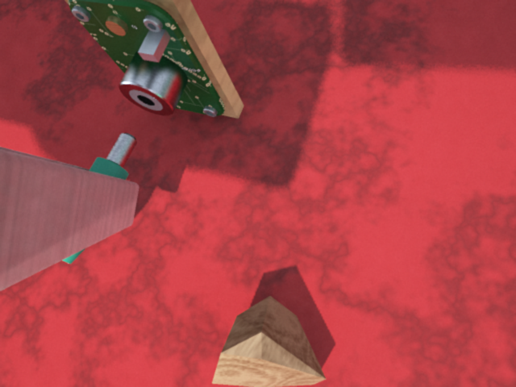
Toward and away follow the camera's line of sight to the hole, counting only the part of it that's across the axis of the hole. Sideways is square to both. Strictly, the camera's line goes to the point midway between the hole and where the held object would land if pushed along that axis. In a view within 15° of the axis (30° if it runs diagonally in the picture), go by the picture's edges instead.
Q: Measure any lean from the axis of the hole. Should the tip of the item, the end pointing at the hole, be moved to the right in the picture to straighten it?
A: No
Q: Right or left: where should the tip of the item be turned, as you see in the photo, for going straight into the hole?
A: left
